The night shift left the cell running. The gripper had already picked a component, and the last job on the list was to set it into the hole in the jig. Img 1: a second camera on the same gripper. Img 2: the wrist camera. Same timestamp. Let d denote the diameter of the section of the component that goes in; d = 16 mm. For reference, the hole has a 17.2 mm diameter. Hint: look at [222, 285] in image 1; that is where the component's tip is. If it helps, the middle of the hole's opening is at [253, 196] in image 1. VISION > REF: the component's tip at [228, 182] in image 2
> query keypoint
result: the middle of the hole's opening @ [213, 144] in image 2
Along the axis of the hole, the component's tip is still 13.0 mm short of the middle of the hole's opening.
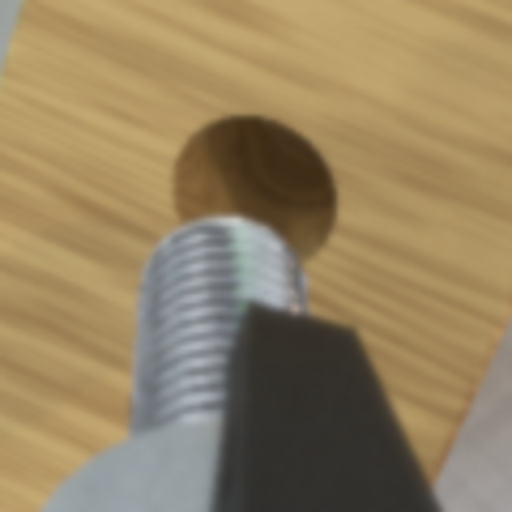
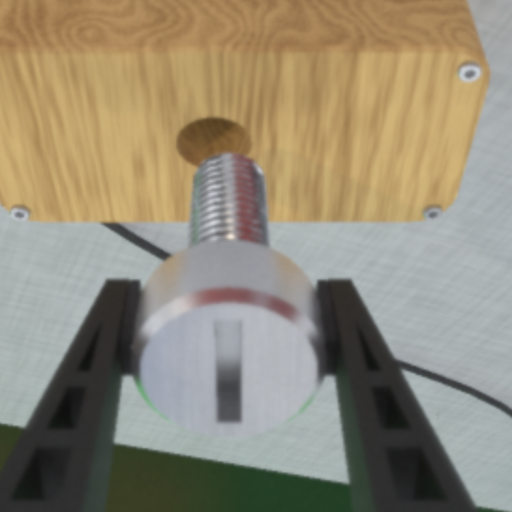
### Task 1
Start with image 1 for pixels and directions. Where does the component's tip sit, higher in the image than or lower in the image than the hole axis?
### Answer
lower
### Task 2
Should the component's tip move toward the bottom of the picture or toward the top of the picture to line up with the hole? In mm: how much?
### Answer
3.8 mm up
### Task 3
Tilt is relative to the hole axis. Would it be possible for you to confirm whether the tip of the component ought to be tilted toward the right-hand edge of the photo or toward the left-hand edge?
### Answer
It ought to be tilted toward the right-hand edge.
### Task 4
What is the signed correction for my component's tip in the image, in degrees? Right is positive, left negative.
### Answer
17°
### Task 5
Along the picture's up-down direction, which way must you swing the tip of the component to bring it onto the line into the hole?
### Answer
Downward
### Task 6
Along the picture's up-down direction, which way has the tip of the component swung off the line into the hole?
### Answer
Upward
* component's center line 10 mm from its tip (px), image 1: [223, 343]
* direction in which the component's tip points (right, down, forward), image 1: [0.00, -0.45, 0.89]
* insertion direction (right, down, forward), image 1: [0.29, -0.34, 0.89]
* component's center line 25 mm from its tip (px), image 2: [228, 251]
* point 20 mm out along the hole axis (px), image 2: [212, 213]
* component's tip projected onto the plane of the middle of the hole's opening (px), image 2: [228, 138]
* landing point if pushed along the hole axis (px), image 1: [260, 232]
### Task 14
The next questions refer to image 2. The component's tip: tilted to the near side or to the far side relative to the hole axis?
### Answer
far side
